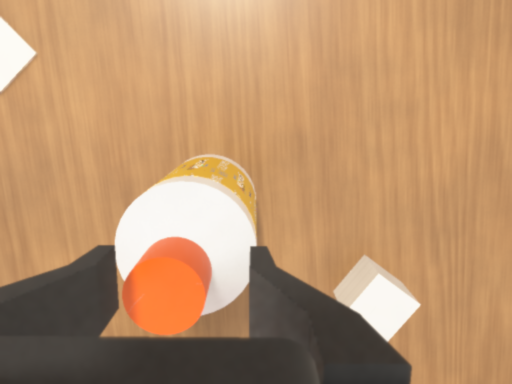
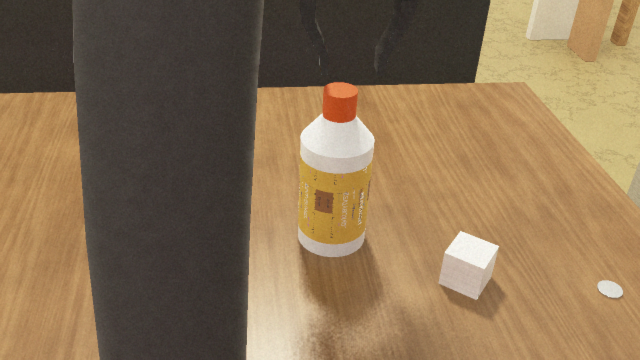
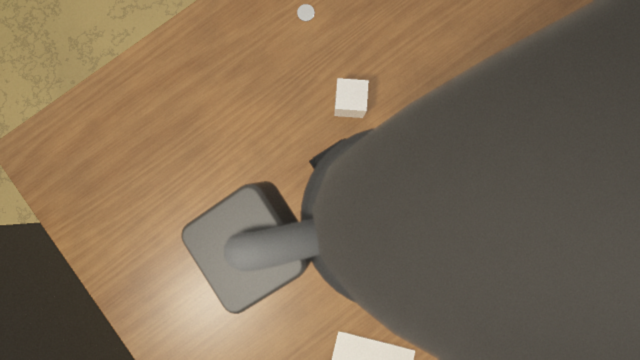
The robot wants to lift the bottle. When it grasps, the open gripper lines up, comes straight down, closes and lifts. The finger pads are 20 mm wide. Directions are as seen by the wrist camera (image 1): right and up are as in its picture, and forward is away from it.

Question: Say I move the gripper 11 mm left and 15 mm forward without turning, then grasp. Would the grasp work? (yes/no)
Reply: yes
